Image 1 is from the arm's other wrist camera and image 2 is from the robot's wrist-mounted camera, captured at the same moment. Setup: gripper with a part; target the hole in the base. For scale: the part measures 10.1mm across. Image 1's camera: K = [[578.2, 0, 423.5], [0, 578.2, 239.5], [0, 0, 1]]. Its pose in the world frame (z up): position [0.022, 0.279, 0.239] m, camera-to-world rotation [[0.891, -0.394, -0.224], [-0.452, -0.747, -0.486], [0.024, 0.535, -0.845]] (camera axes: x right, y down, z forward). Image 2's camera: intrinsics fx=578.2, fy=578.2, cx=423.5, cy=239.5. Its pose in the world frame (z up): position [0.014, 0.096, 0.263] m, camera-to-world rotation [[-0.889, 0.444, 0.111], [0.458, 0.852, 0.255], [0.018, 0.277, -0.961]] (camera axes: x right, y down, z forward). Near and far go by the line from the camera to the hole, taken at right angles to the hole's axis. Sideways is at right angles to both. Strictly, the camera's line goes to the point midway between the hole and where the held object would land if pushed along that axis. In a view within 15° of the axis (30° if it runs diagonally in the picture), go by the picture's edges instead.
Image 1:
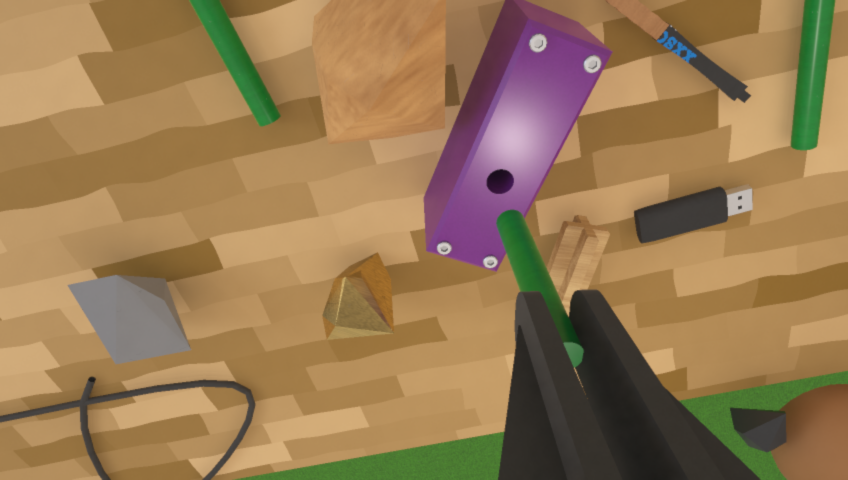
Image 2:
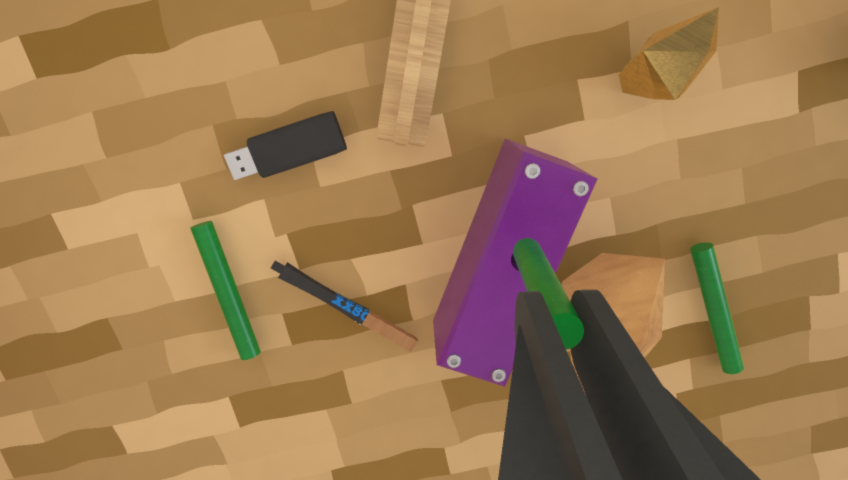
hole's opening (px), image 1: (500, 181)
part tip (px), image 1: (510, 221)
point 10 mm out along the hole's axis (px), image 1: (503, 194)
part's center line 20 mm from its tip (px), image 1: (522, 253)
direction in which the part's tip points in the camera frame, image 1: [-0.08, -0.53, 0.84]
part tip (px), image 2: (527, 251)
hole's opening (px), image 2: (523, 259)
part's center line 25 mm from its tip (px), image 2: (537, 274)
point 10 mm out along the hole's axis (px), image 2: (528, 267)
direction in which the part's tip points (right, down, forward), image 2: [0.04, -0.28, 0.96]
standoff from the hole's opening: 15.5 mm
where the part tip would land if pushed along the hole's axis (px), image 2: (519, 239)
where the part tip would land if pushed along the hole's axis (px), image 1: (504, 201)

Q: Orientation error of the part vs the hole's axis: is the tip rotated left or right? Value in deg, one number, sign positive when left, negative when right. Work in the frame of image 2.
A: -3

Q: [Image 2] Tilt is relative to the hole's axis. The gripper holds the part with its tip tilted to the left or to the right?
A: The tip is tilted to the right.

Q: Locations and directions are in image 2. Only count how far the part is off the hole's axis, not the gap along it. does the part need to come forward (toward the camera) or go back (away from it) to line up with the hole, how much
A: back, 8.0 mm

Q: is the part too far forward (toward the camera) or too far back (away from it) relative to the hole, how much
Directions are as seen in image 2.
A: too far forward, 8.0 mm

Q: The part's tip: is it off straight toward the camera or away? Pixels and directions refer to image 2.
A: Away, by 2°.

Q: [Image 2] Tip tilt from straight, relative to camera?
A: 2° away from the camera.

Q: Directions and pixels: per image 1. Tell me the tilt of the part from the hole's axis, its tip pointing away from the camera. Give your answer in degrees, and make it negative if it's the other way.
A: -1
